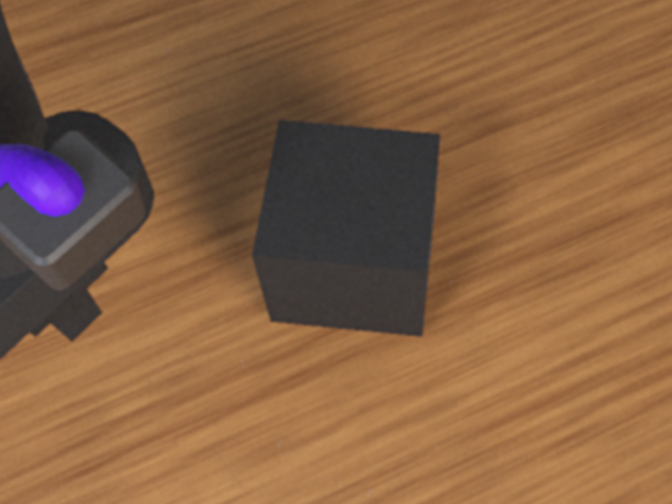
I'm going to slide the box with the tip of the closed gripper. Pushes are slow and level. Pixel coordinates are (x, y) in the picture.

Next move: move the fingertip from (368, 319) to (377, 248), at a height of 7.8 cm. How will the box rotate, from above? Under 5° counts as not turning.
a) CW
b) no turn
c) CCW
c
